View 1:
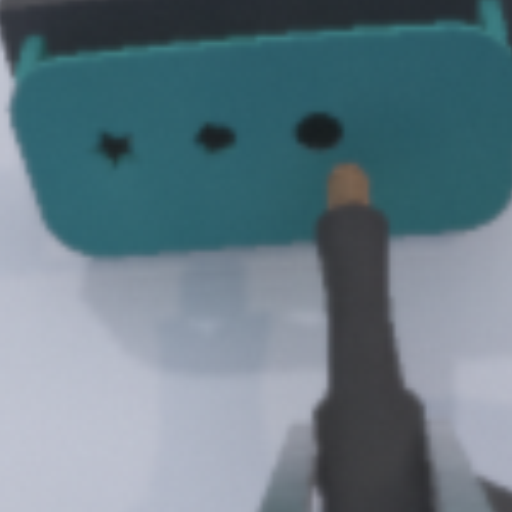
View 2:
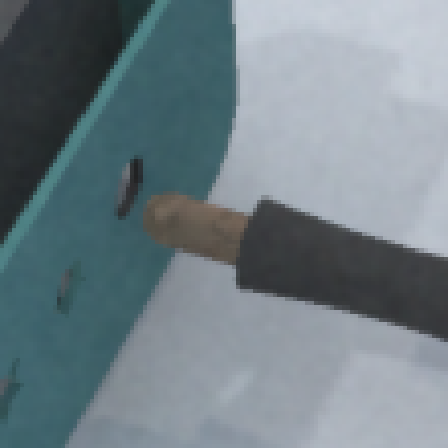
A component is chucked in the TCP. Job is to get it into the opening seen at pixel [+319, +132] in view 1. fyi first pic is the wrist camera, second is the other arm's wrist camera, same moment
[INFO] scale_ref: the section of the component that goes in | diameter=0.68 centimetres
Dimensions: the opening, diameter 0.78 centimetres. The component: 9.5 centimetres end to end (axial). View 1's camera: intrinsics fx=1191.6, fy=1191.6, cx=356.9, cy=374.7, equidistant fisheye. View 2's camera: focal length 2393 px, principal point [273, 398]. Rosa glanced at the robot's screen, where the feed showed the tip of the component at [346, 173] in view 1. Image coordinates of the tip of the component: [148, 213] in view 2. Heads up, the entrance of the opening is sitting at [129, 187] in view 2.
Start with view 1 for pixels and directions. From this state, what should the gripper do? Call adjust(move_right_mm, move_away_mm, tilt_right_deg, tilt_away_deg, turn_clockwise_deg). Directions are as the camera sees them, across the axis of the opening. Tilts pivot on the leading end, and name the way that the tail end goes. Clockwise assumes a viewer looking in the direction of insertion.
adjust(-4.4, -8.8, -2, 0, 0)
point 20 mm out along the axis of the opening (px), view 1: [320, 214]
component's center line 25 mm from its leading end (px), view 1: [356, 279]
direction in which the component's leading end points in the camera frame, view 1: [-0.06, -0.76, 0.64]
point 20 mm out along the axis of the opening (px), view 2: [279, 234]
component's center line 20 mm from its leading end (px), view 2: [295, 255]
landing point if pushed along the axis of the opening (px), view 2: [147, 213]
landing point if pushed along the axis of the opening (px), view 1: [346, 172]

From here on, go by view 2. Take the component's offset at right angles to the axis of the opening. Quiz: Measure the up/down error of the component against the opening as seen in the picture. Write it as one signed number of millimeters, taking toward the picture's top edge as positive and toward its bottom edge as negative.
-2 mm

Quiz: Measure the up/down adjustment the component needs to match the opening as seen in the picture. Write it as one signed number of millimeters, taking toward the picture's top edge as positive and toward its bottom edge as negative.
+2 mm
